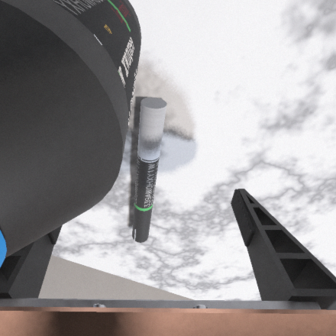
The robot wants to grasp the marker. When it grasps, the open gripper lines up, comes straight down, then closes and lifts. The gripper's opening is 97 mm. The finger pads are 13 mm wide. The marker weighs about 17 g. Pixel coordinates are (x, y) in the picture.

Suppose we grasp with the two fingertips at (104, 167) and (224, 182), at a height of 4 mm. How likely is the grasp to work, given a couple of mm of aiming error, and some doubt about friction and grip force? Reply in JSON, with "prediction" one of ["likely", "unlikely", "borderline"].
{"prediction": "likely"}
